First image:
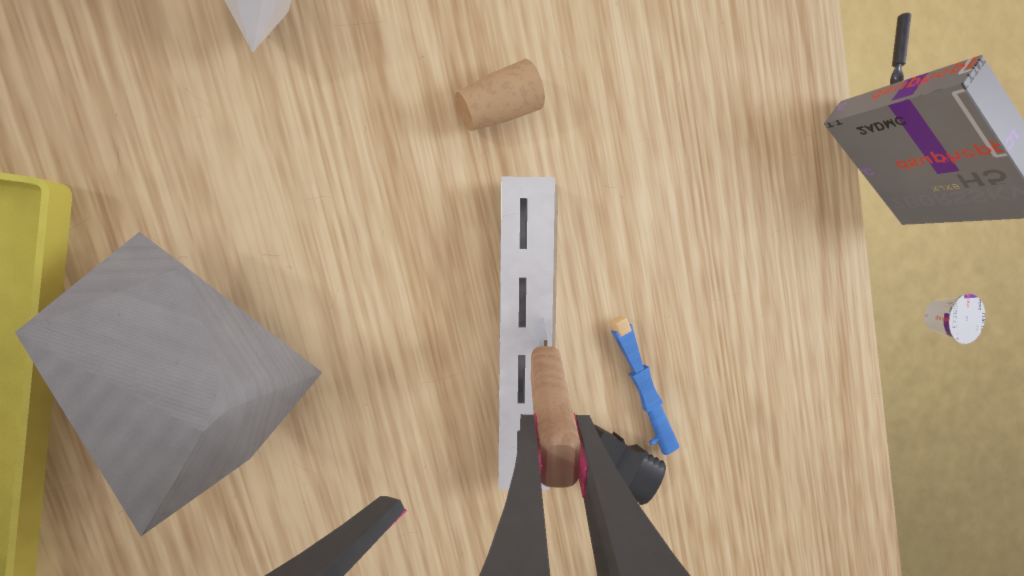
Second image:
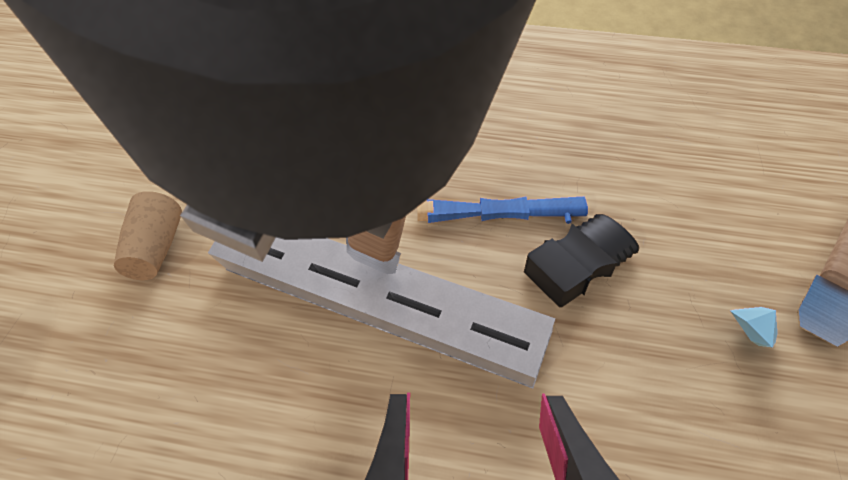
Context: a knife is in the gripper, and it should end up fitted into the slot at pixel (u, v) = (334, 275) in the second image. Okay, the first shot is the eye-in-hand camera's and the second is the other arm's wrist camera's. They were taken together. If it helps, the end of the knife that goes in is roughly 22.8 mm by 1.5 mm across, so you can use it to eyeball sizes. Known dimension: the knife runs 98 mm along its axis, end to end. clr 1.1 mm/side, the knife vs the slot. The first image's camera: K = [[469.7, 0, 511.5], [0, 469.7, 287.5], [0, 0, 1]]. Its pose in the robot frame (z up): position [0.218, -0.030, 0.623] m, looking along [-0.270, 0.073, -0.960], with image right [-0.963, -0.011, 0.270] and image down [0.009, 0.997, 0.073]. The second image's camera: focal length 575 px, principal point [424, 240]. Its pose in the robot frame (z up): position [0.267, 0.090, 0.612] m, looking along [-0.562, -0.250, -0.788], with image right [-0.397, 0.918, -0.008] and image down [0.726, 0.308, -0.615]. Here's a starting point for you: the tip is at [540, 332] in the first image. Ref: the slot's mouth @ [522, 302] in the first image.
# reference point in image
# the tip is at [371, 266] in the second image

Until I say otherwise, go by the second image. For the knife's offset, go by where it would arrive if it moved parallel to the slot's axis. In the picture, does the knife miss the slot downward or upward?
It misses upward in the picture.
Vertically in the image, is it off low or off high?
High
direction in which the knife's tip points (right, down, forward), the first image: [0.00, -0.32, 0.95]
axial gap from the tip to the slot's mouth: 2 mm
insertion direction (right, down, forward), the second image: [0.11, 0.40, 0.91]
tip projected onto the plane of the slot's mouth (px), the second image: [371, 268]
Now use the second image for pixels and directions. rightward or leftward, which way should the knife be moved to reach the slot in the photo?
leftward
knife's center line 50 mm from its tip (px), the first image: [547, 384]
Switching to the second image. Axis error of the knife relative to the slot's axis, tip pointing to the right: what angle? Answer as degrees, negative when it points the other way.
-13
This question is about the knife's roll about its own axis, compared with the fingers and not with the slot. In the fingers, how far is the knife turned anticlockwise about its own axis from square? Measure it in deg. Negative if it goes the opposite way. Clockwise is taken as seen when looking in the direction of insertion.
0
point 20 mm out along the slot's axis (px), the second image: [321, 258]
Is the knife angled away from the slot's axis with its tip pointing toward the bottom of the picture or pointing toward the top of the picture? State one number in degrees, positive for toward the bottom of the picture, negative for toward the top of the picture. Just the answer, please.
-6
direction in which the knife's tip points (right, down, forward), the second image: [-0.12, 0.31, 0.94]
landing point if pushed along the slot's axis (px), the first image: [539, 332]
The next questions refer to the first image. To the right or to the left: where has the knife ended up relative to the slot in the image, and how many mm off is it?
To the right, 9 mm
